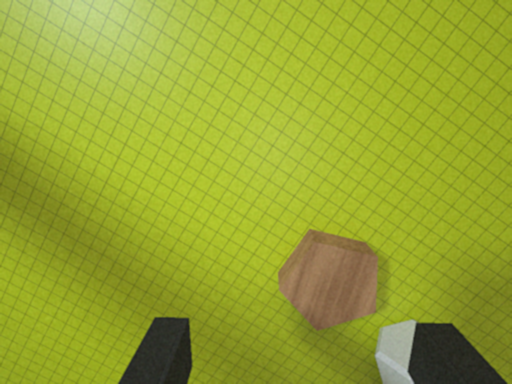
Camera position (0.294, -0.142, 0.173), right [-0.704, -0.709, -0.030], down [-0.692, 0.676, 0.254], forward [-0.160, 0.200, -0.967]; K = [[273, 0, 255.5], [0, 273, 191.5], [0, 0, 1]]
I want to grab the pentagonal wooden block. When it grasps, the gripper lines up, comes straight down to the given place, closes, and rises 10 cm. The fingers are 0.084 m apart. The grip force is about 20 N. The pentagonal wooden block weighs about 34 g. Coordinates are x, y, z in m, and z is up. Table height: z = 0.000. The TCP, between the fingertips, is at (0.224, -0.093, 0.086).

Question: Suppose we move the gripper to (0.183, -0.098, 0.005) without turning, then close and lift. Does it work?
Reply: Yes.

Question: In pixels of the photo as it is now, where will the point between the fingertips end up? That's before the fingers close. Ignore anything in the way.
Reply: (330, 283)

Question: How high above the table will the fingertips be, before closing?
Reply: 0.005 m

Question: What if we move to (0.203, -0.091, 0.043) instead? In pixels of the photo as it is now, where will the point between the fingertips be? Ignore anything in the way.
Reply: (313, 309)

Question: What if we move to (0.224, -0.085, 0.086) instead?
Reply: (284, 355)

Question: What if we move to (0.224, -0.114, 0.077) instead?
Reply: (334, 297)

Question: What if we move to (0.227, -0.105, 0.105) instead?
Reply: (331, 367)

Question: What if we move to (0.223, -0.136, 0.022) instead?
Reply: (341, 217)

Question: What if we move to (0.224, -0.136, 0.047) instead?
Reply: (354, 232)
